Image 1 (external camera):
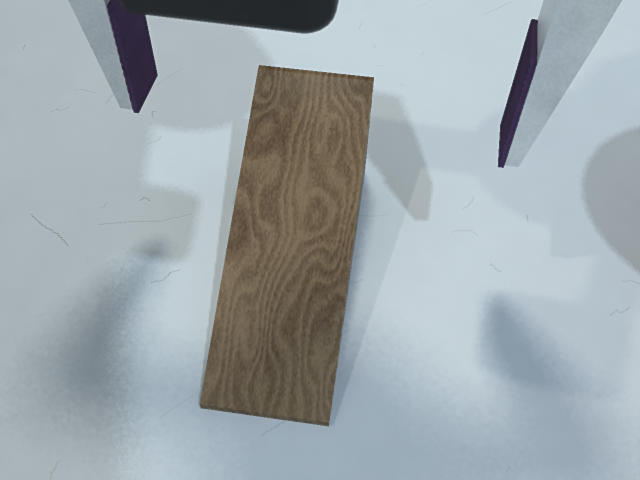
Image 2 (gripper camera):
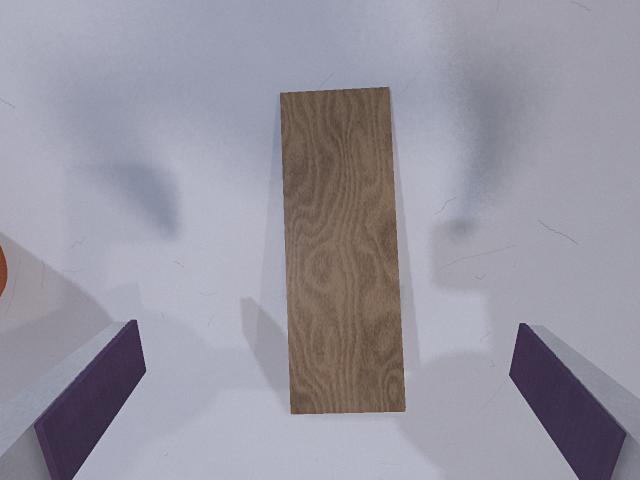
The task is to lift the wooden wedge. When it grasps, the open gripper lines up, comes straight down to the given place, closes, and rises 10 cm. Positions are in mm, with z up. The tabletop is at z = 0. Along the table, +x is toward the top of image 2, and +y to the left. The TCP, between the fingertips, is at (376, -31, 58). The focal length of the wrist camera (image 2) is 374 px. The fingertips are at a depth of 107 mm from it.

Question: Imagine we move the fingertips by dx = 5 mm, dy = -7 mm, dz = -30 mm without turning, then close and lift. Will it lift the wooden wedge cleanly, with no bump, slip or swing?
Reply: Yes
